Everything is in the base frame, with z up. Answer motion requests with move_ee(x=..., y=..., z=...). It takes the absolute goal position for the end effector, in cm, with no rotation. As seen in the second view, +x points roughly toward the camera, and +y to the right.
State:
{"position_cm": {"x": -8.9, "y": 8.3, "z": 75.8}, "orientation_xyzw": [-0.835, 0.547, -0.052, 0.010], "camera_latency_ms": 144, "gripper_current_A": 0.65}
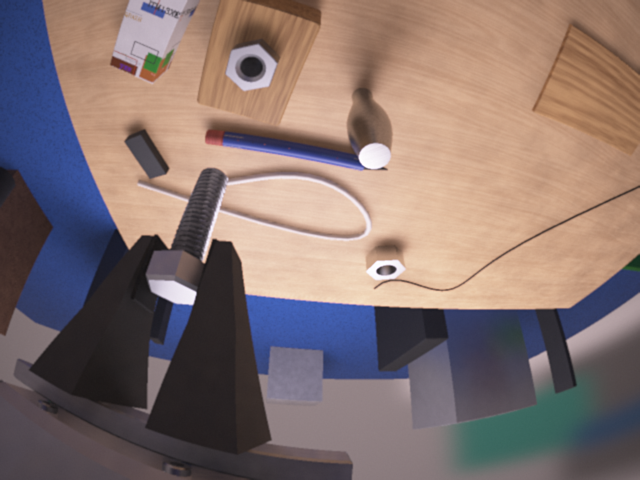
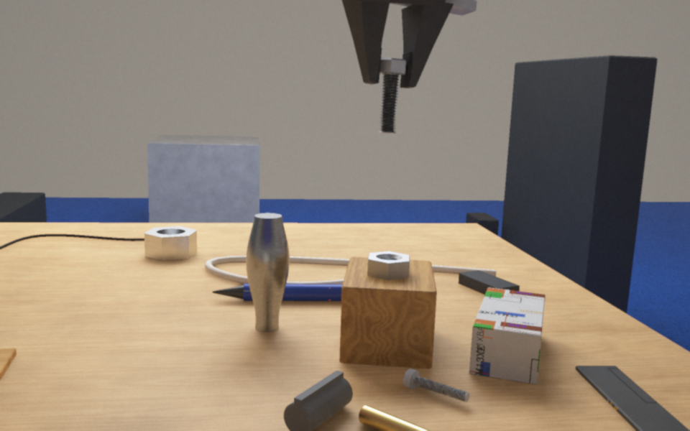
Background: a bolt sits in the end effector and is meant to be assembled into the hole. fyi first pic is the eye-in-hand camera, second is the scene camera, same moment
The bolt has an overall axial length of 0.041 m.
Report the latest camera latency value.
144 ms
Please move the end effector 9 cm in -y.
move_ee(x=-8.9, y=-0.7, z=75.8)
